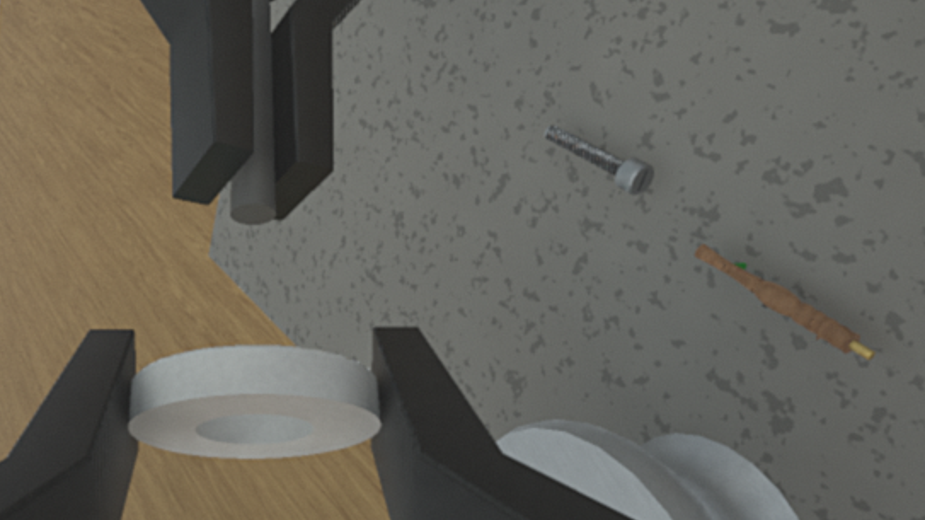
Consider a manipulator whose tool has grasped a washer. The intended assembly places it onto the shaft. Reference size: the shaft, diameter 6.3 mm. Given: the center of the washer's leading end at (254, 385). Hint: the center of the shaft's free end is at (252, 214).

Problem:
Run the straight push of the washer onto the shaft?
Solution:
Yes. It's lined up and straight, so slide it straight on.
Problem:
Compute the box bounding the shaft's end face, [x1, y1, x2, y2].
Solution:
[230, 203, 275, 225]
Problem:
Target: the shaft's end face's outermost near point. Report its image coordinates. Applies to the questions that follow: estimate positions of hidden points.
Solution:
(252, 203)
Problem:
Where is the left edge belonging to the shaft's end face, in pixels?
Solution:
(230, 214)
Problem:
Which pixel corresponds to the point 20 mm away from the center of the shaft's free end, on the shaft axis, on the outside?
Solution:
(254, 358)
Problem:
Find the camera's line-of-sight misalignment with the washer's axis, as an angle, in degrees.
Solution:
73°
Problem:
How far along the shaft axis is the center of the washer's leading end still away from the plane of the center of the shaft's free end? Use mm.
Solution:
23.4 mm
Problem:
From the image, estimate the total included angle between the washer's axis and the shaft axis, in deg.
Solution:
0°
